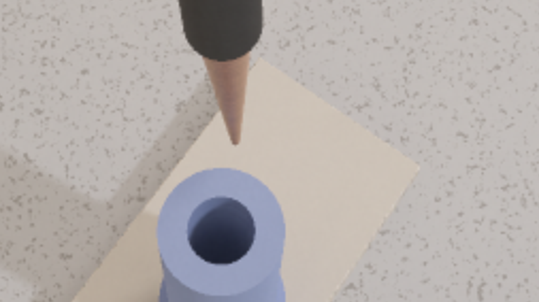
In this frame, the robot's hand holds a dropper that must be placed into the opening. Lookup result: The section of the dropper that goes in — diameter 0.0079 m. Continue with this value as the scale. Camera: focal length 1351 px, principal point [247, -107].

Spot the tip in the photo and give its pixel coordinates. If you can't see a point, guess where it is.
[235, 140]
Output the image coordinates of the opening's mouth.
[221, 230]
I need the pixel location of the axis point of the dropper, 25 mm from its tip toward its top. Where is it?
[230, 92]
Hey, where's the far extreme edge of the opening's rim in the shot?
[221, 196]
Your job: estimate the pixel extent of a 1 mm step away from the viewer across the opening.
6.1
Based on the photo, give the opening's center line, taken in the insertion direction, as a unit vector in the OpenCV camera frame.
[-0.01, 0.48, 0.88]
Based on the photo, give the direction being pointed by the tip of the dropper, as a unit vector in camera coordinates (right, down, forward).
[0.02, 0.45, 0.89]
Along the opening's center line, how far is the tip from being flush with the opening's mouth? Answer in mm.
Unclear from nearly end-on: probably 0 to 11 mm. A look from the side would help.
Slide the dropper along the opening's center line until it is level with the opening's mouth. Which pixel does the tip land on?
[235, 146]
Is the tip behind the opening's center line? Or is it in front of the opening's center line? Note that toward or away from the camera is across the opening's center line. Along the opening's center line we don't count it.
behind
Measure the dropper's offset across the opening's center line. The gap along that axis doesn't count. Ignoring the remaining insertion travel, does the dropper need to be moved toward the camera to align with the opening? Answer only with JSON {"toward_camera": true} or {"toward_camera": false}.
{"toward_camera": true}
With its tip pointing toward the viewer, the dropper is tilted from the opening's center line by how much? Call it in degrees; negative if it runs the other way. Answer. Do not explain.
-1
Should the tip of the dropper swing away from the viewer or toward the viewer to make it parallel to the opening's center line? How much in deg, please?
1 deg toward
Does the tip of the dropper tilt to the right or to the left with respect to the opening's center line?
right
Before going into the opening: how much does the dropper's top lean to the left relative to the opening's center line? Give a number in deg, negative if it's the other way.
2
